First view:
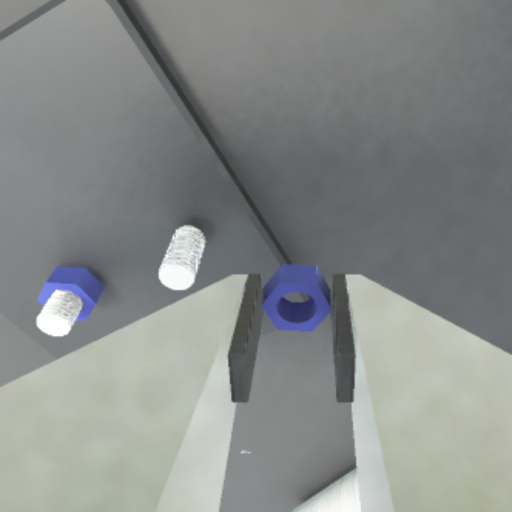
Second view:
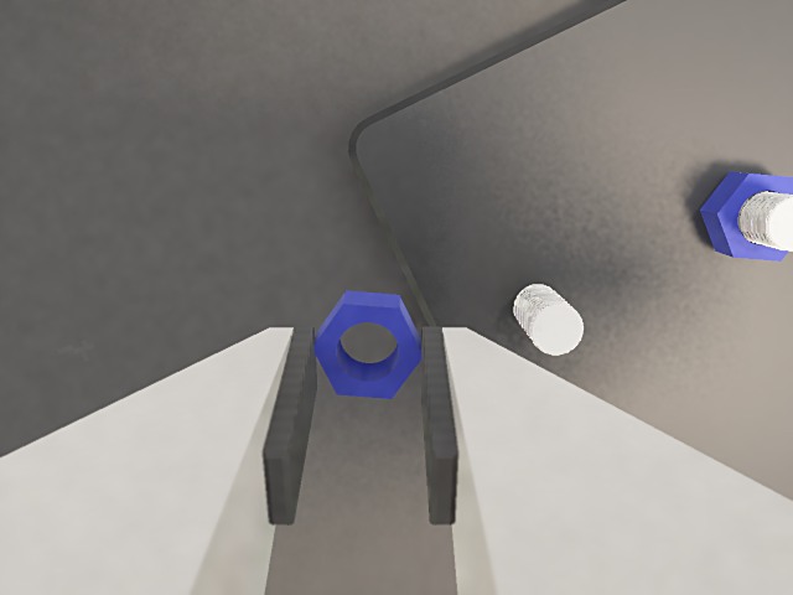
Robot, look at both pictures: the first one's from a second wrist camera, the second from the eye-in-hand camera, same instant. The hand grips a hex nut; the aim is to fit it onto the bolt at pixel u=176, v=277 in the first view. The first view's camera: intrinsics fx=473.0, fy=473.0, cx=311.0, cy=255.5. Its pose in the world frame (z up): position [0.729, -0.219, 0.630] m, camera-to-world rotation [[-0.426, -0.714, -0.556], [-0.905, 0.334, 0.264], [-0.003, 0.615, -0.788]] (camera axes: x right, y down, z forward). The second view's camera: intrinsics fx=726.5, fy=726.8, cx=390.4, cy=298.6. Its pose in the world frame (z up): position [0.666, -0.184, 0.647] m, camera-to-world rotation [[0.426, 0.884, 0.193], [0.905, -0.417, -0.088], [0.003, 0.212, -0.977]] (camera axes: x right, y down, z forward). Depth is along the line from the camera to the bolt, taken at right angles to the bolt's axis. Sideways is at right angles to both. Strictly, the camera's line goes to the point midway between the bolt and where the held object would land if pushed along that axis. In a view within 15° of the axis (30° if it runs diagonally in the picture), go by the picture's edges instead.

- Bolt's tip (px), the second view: (557, 330)
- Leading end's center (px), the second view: (369, 335)
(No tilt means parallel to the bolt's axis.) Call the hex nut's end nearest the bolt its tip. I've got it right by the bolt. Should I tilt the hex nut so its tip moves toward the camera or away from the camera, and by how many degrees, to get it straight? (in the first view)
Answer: Tip toward the camera, 4°
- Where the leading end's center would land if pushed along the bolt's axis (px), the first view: (298, 278)
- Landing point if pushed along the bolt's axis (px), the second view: (369, 329)
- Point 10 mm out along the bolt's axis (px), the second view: (581, 356)
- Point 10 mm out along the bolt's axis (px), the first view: (161, 320)
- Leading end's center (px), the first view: (297, 287)
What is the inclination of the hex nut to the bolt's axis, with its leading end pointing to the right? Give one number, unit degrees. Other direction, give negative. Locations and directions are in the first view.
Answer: +1
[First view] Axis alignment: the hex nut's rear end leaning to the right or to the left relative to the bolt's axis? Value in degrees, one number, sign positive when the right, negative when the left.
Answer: -1
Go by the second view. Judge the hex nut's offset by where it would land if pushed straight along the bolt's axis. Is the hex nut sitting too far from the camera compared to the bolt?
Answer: No
